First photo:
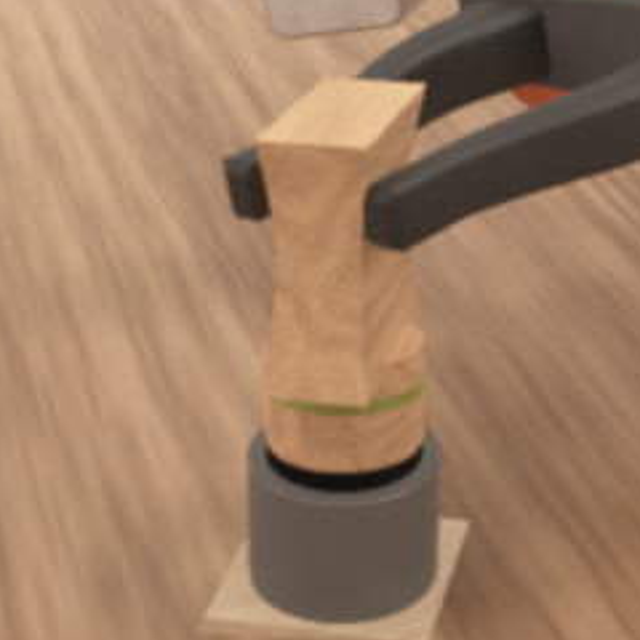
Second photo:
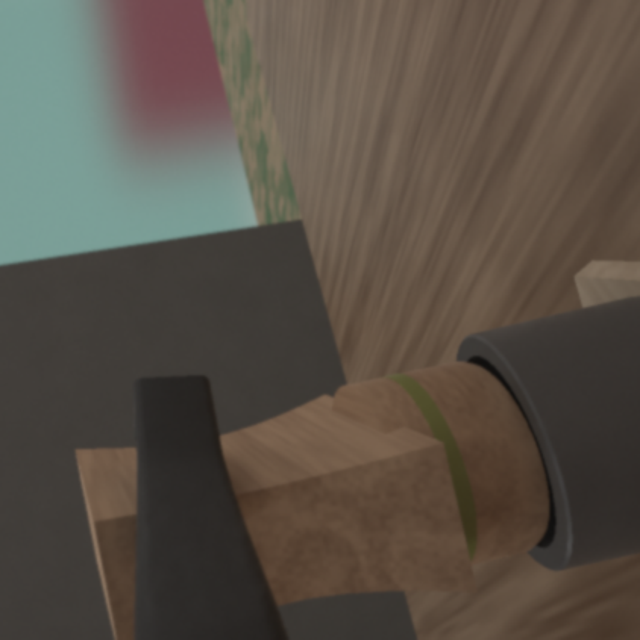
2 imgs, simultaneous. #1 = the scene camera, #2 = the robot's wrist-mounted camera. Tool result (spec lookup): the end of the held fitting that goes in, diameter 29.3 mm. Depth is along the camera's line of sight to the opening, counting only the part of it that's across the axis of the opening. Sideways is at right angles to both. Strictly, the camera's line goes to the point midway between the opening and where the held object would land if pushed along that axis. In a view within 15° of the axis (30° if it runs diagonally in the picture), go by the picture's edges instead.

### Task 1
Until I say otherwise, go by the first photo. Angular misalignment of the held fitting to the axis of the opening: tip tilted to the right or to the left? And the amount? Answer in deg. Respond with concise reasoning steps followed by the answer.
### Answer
Tip at (345, 440)
50 mm back along its center line: (344, 184)
If it were straight, that would be at (346, 198)
The difference has a component of 1.8 px to the left
At about 5.66 px/mm, that's 1.8 / 5.66 = 0.3 mm
Its tail end leans asin(0.3 / 50) = 0° that way
Answer: 0 degrees

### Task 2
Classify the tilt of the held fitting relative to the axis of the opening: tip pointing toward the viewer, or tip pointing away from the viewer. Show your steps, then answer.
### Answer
Tip at (345, 440)
50 mm back along its center line: (344, 184)
If it were straight, that would be at (346, 198)
The difference has a component of 15.9 px away from the viewer
At about 2.33 px/mm, that's 15.9 / 2.33 = 6.8 mm
Its tail end leans asin(6.8 / 50) = 8° that way, so its tip points toward the viewer
Answer: Toward
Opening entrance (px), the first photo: (344, 450)
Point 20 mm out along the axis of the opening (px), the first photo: (344, 357)
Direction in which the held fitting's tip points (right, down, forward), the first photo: [-0.04, 0.95, 0.31]
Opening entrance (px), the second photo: (505, 448)
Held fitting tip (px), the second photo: (493, 452)
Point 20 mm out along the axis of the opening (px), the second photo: (379, 477)
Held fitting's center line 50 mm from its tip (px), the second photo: (183, 522)
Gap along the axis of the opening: 2.0 mm
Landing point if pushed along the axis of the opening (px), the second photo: (506, 449)
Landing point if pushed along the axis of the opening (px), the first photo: (345, 449)

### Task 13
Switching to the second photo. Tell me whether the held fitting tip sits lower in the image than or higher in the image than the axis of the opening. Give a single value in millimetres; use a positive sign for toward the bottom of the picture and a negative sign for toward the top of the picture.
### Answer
0.1

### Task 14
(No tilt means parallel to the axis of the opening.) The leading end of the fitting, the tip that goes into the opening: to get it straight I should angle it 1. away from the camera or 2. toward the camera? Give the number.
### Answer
2

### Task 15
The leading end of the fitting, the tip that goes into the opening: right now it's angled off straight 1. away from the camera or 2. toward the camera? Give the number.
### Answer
1
